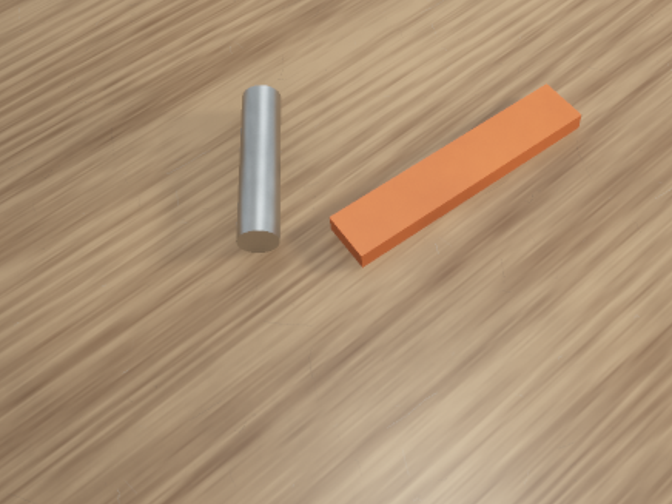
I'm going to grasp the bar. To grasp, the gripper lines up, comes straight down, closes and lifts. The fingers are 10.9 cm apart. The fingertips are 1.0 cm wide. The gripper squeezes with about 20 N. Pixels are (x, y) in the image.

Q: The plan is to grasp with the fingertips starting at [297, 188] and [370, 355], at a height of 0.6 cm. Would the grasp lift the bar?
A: No.
